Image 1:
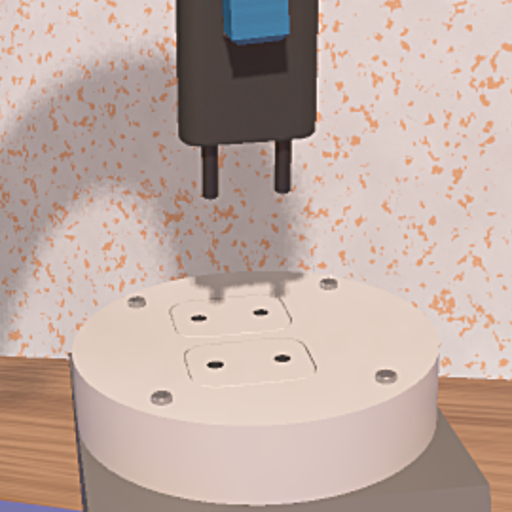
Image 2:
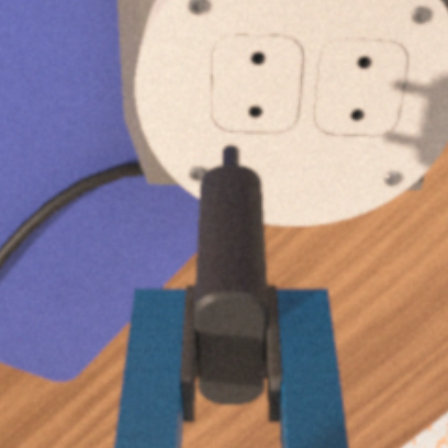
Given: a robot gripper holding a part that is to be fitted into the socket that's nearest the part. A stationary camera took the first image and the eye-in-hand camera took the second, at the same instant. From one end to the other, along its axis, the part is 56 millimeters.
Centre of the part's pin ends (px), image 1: (246, 194)
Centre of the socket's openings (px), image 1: (248, 361)
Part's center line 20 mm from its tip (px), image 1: (246, 119)
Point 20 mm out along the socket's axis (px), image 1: (247, 296)
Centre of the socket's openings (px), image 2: (256, 85)
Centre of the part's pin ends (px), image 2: (231, 181)
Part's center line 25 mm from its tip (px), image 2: (231, 249)
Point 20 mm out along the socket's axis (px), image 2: (258, 118)
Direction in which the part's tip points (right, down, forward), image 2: [0.00, -0.65, 0.76]
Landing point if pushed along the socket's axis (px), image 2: (231, 82)
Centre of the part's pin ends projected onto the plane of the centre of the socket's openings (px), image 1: (251, 374)

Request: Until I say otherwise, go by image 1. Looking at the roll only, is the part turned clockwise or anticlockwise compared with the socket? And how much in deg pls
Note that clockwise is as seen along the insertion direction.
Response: 1 degree anticlockwise

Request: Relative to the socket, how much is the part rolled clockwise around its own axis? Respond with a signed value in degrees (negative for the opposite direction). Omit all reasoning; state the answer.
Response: -1

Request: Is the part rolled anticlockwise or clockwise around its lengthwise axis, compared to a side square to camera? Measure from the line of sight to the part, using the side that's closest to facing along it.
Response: Anticlockwise

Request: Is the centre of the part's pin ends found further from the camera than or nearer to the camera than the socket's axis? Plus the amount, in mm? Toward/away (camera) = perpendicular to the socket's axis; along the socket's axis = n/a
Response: 8.0 mm nearer
